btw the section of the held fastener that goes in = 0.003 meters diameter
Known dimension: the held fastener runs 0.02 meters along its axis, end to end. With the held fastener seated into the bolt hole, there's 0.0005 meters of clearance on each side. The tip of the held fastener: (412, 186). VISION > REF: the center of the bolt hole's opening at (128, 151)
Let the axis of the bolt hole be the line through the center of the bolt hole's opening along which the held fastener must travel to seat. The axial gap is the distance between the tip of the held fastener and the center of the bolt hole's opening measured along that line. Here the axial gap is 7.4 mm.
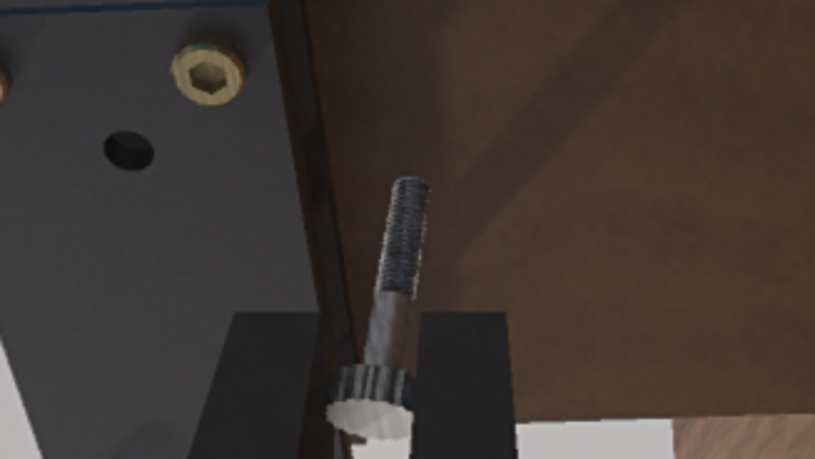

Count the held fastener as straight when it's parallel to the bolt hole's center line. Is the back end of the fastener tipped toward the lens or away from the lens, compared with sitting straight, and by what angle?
Away from the lens, 22°

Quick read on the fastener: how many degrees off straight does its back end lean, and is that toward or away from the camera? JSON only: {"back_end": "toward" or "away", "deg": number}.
{"back_end": "away", "deg": 22}

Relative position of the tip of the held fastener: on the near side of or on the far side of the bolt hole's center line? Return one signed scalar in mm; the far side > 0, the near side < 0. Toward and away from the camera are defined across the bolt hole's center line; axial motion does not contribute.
-8

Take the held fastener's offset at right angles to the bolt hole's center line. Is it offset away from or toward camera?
Toward

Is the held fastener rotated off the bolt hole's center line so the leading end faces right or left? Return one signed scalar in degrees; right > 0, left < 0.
2

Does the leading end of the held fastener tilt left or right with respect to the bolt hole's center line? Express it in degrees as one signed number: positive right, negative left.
2
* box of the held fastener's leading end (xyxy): [393, 175, 432, 196]
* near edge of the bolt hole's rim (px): (130, 131)
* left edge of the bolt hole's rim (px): (103, 146)
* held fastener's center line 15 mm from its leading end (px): (383, 362)
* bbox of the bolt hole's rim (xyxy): [103, 130, 154, 171]
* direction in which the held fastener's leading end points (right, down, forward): [0.11, -0.88, 0.46]
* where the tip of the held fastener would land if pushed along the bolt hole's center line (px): (416, 129)
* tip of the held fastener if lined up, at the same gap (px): (112, 207)
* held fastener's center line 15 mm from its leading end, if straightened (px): (403, 317)
